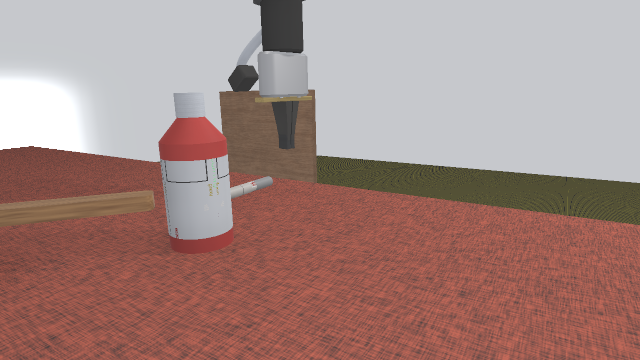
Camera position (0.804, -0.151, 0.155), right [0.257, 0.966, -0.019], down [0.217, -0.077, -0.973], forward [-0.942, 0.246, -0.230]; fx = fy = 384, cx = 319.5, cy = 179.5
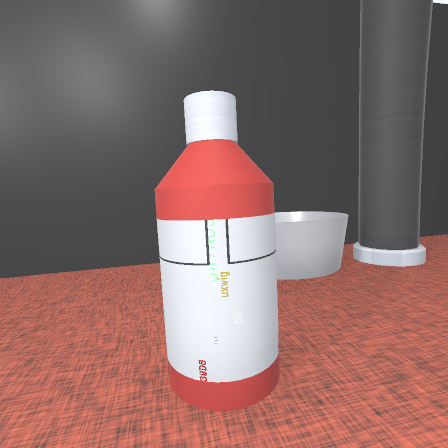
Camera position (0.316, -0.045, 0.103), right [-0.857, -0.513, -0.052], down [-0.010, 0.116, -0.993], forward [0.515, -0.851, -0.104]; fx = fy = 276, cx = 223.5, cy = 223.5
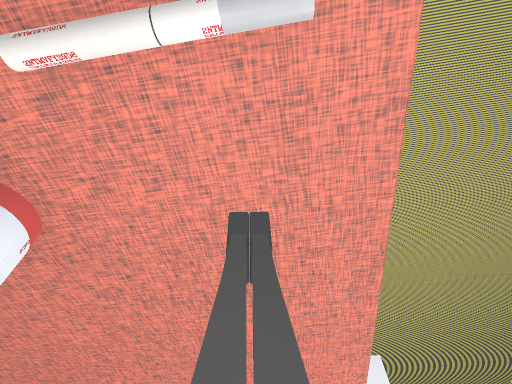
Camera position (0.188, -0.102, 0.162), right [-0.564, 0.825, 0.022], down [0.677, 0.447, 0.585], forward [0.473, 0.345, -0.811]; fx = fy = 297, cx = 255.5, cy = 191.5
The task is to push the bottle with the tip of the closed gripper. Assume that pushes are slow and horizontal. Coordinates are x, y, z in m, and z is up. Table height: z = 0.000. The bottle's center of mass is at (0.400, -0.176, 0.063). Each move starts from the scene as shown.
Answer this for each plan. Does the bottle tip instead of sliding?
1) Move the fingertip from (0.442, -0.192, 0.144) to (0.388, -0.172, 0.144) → Yes
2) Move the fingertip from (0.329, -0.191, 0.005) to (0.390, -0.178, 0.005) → No
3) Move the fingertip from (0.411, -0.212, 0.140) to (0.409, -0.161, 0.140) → Yes
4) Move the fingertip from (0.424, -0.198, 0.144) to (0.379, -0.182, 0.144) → Yes
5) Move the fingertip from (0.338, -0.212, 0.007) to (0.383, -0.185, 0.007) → No
